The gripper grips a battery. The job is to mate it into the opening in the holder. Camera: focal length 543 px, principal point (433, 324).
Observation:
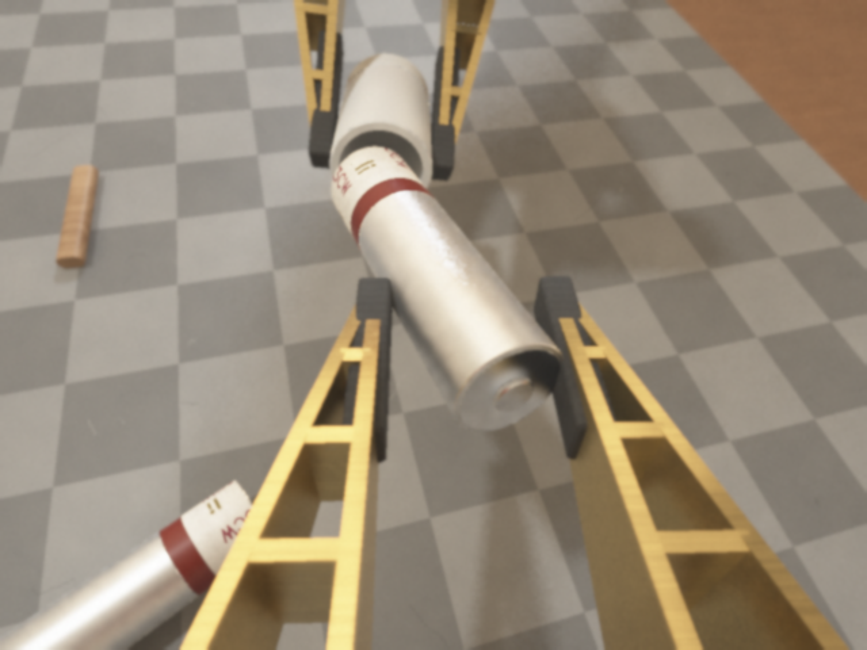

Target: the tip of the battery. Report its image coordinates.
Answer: (370, 185)
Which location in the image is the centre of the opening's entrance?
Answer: (381, 170)
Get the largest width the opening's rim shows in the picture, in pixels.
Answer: 85
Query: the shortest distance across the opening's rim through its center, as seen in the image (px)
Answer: 76
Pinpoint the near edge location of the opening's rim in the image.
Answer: (385, 130)
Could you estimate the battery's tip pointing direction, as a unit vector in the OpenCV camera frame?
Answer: [-0.39, -0.63, 0.67]
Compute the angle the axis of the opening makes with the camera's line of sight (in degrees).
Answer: 29
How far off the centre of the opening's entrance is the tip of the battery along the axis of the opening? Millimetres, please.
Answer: 4.4 mm
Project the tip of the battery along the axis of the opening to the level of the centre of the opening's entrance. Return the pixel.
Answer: (371, 175)
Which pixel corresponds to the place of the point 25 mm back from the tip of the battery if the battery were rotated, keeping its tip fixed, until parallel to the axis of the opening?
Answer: (363, 253)
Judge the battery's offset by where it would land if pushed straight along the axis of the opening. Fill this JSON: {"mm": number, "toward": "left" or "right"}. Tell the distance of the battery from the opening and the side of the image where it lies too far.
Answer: {"mm": 2.1, "toward": "left"}
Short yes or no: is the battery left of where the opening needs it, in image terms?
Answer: Yes
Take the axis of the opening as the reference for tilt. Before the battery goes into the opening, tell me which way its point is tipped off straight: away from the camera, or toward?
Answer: Away
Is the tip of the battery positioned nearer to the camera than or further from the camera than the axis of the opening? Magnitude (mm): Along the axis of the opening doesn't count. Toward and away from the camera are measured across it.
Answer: 1.7 mm further
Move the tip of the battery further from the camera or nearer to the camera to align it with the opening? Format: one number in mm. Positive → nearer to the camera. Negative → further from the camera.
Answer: +1.7
